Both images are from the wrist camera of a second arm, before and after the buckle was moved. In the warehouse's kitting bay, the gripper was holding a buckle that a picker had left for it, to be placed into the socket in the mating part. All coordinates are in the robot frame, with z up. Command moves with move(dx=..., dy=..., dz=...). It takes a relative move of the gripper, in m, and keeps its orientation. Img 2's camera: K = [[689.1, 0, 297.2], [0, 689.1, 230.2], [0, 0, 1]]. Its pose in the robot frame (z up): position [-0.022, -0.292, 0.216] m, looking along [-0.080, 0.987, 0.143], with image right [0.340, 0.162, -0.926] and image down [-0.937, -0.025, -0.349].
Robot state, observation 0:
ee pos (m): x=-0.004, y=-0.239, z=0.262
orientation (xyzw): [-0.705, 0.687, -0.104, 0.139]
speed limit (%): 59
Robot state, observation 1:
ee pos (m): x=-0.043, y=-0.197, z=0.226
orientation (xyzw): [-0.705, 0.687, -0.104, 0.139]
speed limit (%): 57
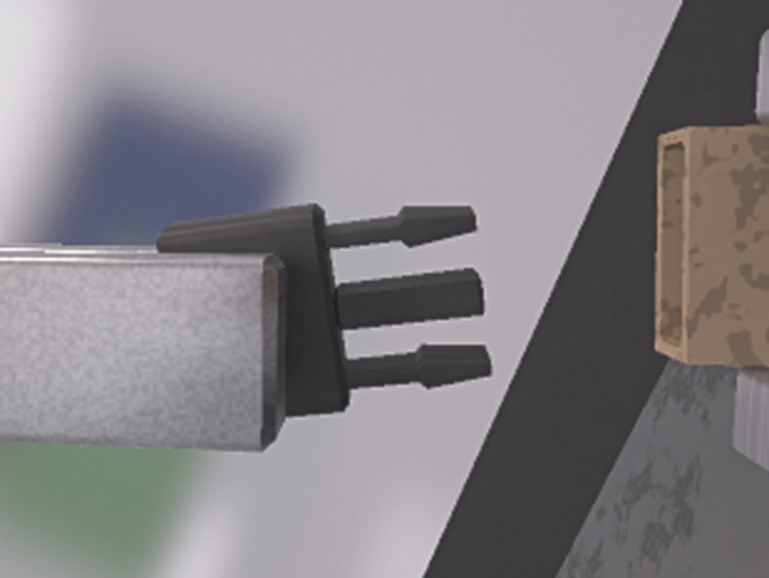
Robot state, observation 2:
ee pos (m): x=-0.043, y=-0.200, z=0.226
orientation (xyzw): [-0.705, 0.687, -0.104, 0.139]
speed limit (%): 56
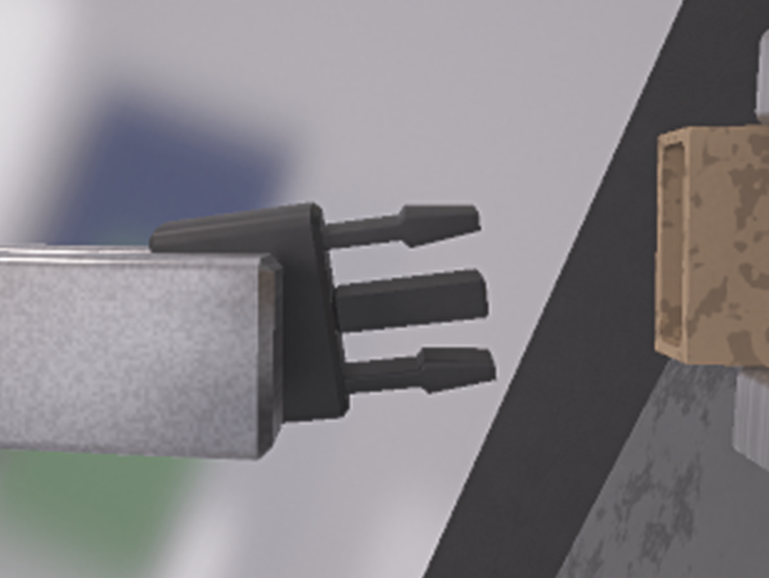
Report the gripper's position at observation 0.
x=-0.004, y=-0.239, z=0.262

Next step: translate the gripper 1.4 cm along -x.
move(dx=-0.014, dy=0.000, dz=0.000)
